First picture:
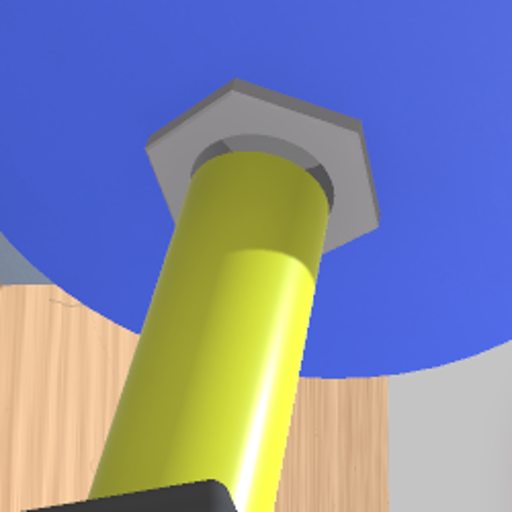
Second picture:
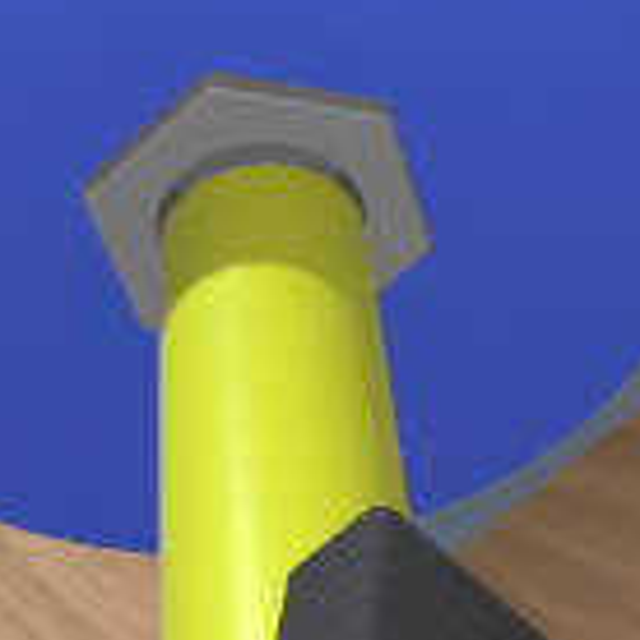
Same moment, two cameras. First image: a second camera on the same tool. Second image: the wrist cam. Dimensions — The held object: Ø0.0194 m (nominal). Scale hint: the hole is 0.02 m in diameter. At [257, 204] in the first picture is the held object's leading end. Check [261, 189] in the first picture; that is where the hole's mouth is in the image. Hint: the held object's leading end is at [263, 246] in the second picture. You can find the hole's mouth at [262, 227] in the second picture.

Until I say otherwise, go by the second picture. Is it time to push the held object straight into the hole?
Yes. It's lined up and straight, so slide it straight in.
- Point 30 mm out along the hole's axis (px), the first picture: [216, 363]
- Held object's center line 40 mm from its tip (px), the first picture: [193, 456]
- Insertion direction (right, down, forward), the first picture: [0.24, -0.72, 0.65]
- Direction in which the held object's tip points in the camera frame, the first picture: [0.24, -0.72, 0.65]
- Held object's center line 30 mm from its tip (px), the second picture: [282, 475]
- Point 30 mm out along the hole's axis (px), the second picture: [280, 449]
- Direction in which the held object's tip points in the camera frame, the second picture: [-0.19, -0.55, 0.81]
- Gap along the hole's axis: 3 mm
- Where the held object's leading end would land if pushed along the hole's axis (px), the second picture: [262, 227]
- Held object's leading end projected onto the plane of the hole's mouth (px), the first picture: [261, 189]
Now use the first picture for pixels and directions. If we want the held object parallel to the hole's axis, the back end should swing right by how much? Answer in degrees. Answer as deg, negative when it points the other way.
0
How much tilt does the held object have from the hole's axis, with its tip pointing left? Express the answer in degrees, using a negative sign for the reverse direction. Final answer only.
0
